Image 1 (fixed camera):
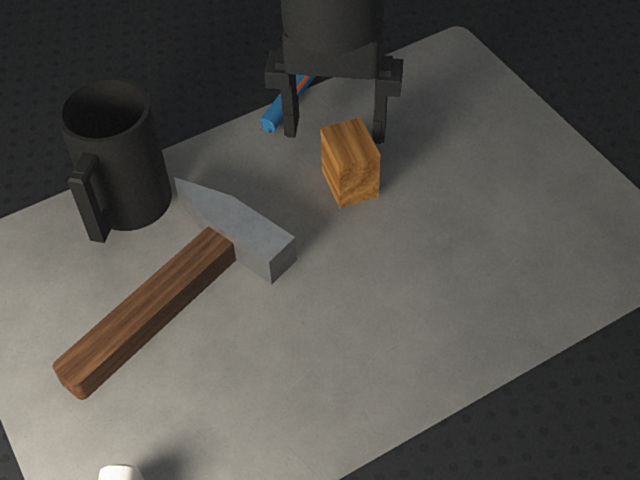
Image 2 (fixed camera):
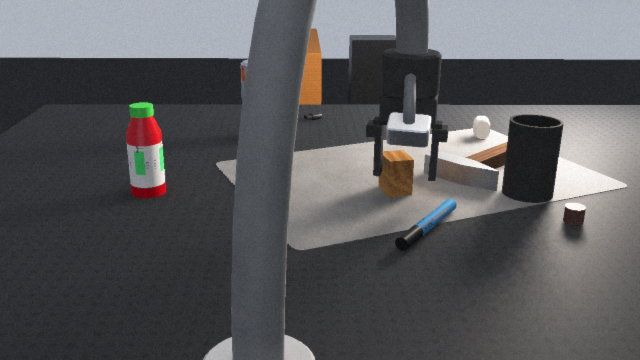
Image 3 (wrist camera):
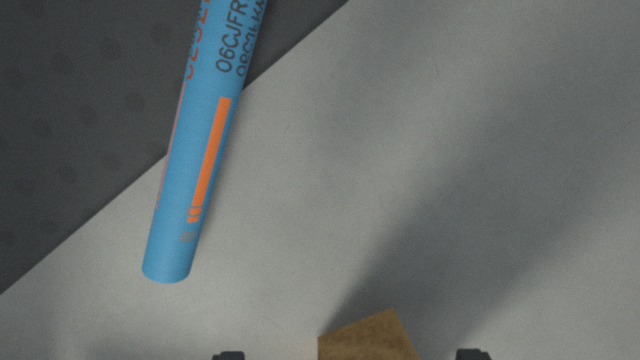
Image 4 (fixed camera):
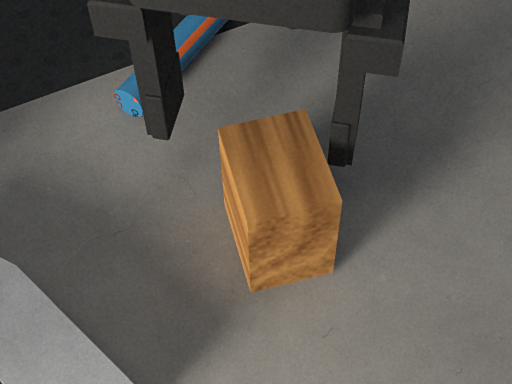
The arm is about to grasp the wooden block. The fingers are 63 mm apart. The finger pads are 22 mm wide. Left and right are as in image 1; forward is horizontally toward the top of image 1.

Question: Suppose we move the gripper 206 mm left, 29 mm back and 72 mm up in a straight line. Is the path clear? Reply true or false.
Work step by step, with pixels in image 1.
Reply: Path of the gripper's tip: (335, 129) to (57, 96)
Height above the table: 34 mm to 105 mm
After 6 mm, a finger hits the wooden block at (366, 128).
Answer: false
